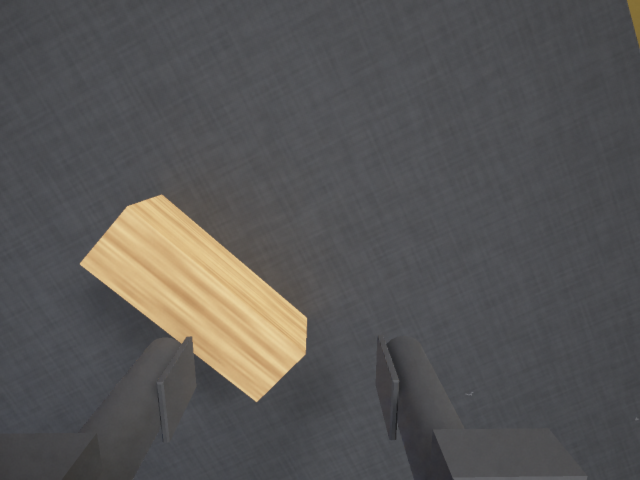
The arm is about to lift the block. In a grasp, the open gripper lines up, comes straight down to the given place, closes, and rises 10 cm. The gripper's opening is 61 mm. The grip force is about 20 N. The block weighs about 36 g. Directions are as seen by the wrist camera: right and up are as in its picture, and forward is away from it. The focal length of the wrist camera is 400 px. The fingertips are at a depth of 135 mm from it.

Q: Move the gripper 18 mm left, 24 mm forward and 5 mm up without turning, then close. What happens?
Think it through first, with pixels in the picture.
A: Open fingertips: (166, 329) and (321, 328)
Their height above the table: 12 mm
Way in: clear.
The fingers overlap it by 18 mm from their tips.
Width at the pads: 48 mm
Once gripped, the pads press on it about 5° from head-on.
Weight: about 36 g
Center of mass: (207, 294), 21 mm horizontally from the middle of where it's gripped
The pads can hold that.
Answer: It's held firmly, and lifts cleanly.

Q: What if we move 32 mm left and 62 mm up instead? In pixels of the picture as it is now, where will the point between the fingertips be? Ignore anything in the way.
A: (189, 177)
